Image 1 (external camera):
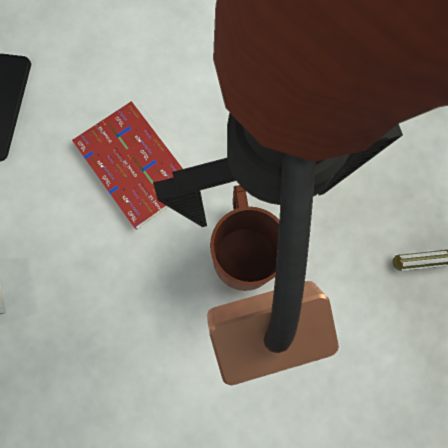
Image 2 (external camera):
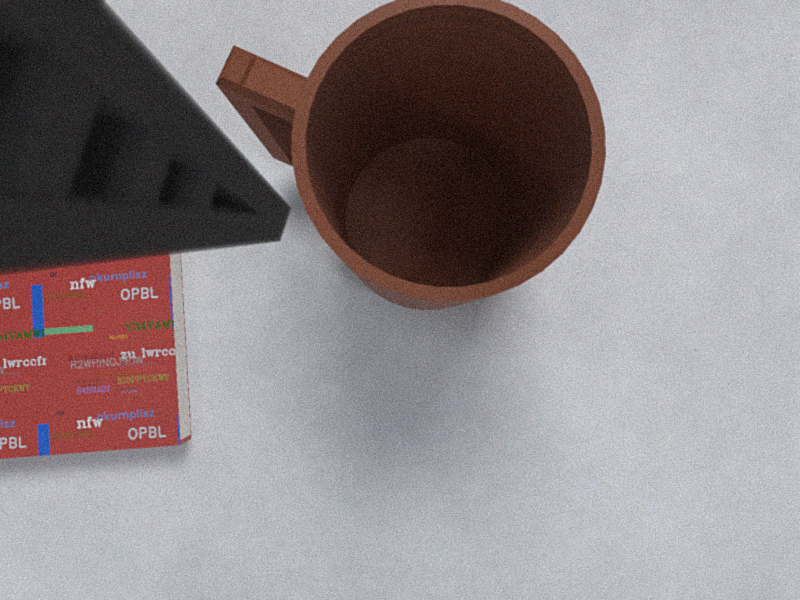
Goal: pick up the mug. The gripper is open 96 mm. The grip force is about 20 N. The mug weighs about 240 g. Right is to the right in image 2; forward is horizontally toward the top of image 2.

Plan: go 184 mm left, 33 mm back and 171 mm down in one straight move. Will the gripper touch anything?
Yes.
